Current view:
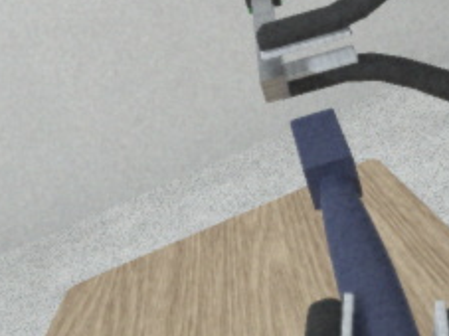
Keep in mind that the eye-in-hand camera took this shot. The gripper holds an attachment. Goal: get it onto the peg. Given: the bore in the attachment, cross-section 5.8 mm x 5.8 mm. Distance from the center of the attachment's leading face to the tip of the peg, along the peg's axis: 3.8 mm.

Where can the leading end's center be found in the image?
[316, 132]

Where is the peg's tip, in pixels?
[275, 89]

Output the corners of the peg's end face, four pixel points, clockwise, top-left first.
[259, 82], [284, 75], [290, 97], [266, 103]

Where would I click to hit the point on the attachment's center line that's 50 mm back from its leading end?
[369, 287]

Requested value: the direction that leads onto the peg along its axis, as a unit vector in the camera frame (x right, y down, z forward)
[-0.07, -0.41, 0.91]

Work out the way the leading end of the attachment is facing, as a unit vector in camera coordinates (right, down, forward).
[-0.12, -0.39, 0.91]

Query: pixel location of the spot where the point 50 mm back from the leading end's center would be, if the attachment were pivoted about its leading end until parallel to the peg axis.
[353, 292]

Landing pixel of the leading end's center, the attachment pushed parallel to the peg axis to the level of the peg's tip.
[314, 124]

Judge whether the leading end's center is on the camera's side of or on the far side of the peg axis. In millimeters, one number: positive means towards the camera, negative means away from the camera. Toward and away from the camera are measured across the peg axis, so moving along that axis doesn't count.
-10.3

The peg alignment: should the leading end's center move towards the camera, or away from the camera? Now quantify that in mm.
towards, 10.3 mm

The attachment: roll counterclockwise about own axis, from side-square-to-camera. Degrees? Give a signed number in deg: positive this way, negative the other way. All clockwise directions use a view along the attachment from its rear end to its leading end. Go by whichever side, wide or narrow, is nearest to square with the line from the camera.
-2

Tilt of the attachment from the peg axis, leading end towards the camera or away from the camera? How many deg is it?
0 deg

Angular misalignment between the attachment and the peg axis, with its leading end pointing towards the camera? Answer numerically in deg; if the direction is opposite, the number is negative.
0

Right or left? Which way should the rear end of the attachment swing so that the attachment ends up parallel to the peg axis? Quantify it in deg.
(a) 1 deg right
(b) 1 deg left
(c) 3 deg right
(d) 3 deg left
d

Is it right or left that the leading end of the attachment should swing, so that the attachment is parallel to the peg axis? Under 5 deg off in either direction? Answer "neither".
neither

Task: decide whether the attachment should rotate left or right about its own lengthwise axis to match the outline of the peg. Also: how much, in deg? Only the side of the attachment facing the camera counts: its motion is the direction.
0 deg

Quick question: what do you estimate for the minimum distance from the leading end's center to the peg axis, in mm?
12.5 mm
